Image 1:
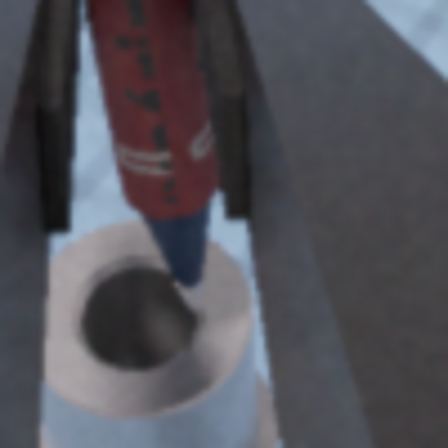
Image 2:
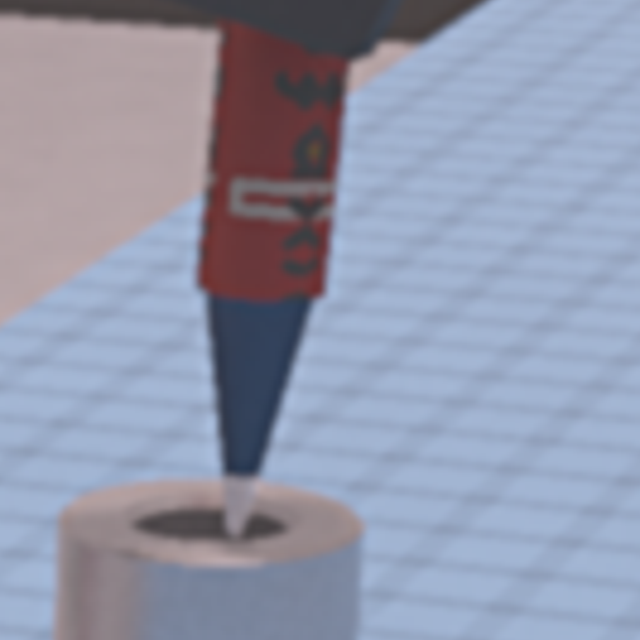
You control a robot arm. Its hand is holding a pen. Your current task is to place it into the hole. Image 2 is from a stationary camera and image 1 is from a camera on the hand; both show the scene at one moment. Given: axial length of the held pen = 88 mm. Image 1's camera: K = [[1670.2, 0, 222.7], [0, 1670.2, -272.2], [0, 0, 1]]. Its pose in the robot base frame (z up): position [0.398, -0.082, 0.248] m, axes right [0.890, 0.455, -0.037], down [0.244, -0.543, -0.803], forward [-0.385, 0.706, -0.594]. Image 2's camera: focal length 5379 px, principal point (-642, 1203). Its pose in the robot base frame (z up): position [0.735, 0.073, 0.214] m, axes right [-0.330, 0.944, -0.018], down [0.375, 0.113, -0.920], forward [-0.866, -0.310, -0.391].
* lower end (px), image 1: (194, 307)
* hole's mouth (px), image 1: (139, 311)
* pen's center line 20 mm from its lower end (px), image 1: (169, 166)
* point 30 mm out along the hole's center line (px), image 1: (116, 113)
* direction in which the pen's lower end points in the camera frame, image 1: [0.11, 0.84, 0.52]
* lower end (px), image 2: (234, 534)
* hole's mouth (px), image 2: (210, 517)
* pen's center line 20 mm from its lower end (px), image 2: (262, 267)
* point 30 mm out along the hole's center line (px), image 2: (228, 123)
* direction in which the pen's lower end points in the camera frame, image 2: [-0.05, 0.95, 0.31]
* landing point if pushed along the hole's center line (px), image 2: (234, 537)
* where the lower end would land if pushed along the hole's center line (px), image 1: (194, 308)

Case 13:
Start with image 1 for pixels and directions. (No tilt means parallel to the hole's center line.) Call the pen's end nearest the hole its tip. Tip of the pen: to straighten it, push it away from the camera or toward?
Away

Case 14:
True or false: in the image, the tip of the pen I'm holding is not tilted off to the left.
True

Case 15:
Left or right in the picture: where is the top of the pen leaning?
Left

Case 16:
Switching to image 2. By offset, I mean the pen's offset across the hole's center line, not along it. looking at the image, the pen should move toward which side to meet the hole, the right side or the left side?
the left side
